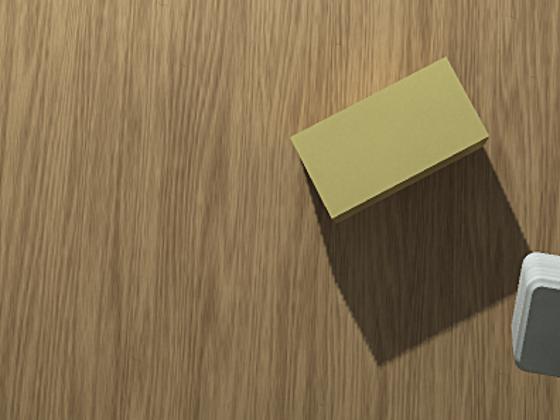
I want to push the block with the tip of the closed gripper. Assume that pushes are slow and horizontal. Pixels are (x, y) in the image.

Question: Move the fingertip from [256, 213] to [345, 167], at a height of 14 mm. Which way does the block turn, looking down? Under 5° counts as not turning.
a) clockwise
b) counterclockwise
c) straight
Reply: c
